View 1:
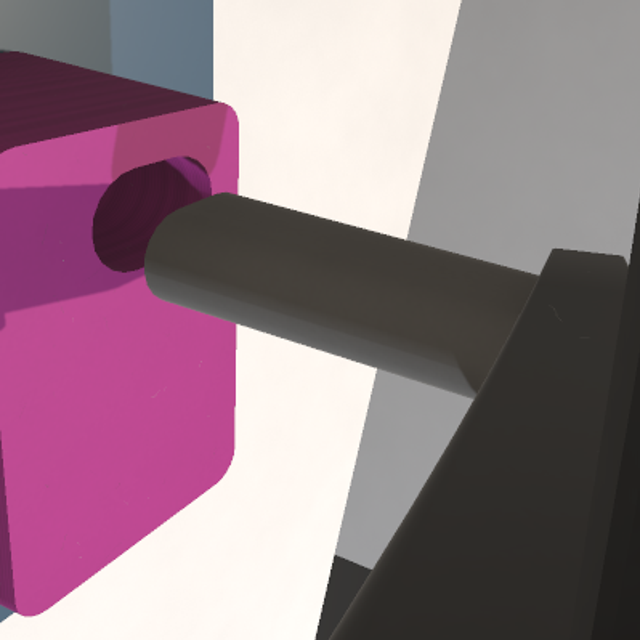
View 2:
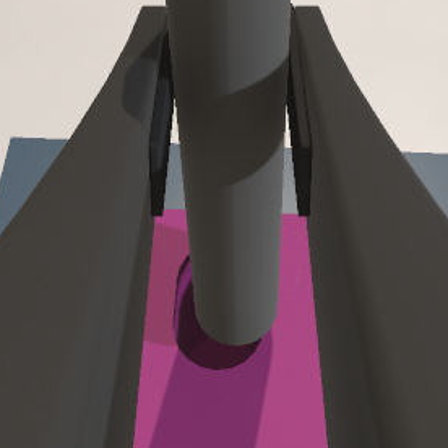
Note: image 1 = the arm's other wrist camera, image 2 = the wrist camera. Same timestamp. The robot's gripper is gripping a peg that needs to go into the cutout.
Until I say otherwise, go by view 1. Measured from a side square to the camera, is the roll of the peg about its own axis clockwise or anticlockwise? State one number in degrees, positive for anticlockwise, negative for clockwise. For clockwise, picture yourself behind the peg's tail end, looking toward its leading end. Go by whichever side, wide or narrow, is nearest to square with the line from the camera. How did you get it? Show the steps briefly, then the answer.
Across its leading end, its midline runs from (197, 201) to (202, 287)
Square to the camera, that would run from (215, 200) to (184, 290)
So it's rolled about 31° anticlockwise
Final answer: 31
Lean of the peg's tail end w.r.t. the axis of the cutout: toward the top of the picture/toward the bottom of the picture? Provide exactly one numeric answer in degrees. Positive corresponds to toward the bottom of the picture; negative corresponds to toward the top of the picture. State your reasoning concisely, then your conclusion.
Leading end at (200, 245)
30 mm back along its center line: (370, 294)
If it were straight, that would be at (369, 298)
The difference has a component of 3.2 px toward the top of the picture
At about 7.13 px/mm, that's 3.2 / 7.13 = 0.4 mm
Its tail end leans asin(0.4 / 30) = 1° that way, so its leading end points toward the bottom of the picture
Final answer: -1
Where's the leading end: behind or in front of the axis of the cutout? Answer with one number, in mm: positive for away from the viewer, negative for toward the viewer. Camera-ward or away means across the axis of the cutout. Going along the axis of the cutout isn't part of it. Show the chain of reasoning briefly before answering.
View 1: leading end at (200, 245), cutout at (156, 213)
View 2: leading end at (236, 282), cutout at (219, 302)
Let g be the gap along the axis, d the offset away from view 1's camera, and s the offset downward in view 1
s ≈ 2.7 mm
In view 1 it looks 7.2 mm out along the axis: 0.75 g + 0.66 d - 0.01 s = 7.2
In view 2 it looks 3.0 mm across the axis (right is positive): 0.54 d + 0.84 s = 3.0
Solving: g = 8.4 mm, d = 1.4 mm
Final answer: 1.4
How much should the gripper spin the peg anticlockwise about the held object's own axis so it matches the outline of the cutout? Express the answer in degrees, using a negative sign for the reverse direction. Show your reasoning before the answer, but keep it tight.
Across its leading end, its midline runs from (197, 201) to (202, 287)
Matched to the cutout, that would run from (199, 200) to (200, 288)
So it's rolled about 3° anticlockwise
Final answer: -3
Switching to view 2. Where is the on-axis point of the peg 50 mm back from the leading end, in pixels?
(231, 115)
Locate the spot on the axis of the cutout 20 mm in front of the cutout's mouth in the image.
(218, 249)
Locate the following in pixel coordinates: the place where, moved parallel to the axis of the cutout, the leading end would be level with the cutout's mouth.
(235, 303)
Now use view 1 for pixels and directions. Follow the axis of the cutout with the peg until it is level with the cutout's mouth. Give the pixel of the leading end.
(156, 231)
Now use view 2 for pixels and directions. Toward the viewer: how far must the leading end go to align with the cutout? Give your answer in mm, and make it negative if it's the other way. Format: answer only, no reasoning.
-0.3
